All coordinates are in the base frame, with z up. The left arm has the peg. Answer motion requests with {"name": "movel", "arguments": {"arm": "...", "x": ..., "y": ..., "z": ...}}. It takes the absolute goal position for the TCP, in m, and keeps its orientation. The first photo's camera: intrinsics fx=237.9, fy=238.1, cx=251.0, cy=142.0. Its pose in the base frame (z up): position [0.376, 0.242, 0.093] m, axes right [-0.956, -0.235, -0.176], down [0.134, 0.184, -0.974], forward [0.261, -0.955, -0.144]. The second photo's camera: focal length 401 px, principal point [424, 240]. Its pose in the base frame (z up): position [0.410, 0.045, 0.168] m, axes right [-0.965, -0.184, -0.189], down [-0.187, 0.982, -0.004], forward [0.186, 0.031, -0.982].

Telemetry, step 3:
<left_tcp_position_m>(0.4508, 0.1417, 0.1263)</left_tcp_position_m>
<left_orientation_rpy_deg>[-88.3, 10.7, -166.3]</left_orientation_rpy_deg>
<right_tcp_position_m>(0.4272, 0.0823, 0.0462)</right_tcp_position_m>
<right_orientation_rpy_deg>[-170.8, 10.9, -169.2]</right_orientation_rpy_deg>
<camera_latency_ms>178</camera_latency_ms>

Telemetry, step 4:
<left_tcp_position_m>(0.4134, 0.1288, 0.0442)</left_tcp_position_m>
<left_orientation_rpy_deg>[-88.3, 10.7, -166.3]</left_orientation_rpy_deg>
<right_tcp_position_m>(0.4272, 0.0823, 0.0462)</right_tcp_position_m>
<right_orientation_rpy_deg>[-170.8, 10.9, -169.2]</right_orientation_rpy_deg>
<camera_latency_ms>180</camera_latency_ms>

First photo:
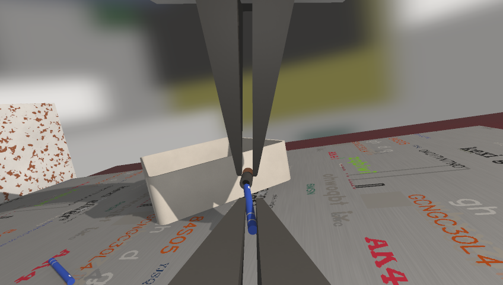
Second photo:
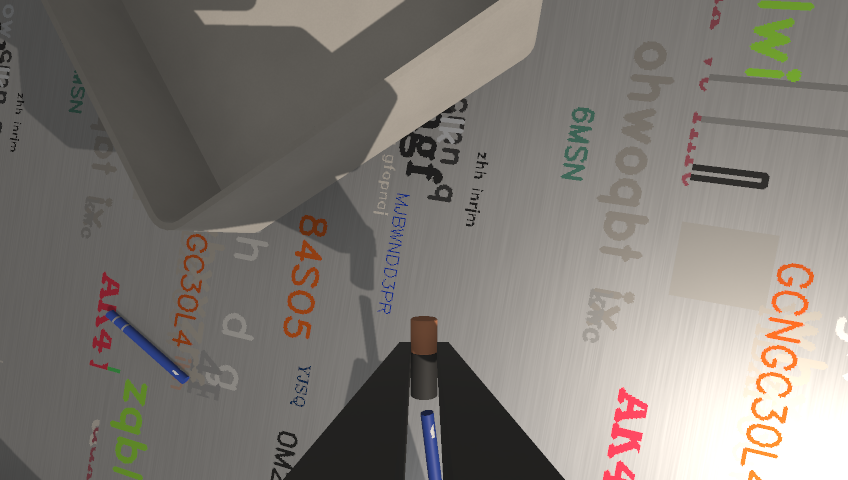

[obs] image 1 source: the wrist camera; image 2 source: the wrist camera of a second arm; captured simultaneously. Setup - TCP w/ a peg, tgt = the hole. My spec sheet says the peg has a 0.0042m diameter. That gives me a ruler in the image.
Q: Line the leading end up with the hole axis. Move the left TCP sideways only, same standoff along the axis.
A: {"name": "movel", "arguments": {"arm": "left", "x": 0.4143, "y": 0.1290, "z": 0.0446}}
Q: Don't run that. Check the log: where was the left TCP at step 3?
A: (0.4508, 0.1417, 0.1263)
